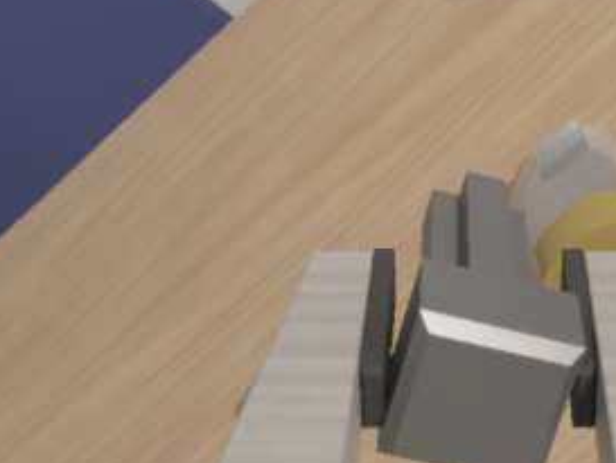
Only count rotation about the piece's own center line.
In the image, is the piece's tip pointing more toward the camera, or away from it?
Away
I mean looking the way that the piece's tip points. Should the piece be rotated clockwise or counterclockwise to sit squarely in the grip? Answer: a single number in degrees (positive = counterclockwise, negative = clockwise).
16
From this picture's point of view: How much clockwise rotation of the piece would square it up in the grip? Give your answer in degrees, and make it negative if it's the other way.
-16
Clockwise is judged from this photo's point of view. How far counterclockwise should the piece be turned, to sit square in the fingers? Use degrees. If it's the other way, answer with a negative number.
16
